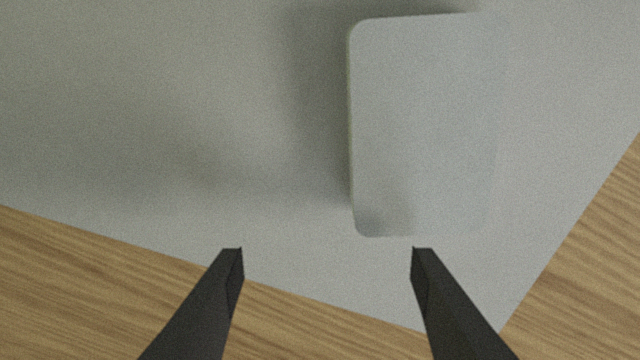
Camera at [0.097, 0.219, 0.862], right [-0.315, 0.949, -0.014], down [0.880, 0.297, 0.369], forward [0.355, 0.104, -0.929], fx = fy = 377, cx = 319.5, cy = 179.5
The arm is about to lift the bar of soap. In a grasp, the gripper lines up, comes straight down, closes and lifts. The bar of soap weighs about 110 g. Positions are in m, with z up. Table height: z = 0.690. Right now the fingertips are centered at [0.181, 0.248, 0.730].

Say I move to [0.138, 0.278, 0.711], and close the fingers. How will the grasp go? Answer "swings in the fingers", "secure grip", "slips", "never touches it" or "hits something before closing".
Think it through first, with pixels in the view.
Open fingertips: [344, 175] and [506, 175]
Their height above the table: 0.021 m
Way in: clear.
The fingers overlap it by 0.005 m from their tips.
Width at the pads: 0.058 m
Once gripped, the pads press on it head-on.
Weight: about 110 g
Center of mass: [417, 129], 0.018 m horizontally from the middle of where it's gripped
The pads can hold that.
Answer: secure grip
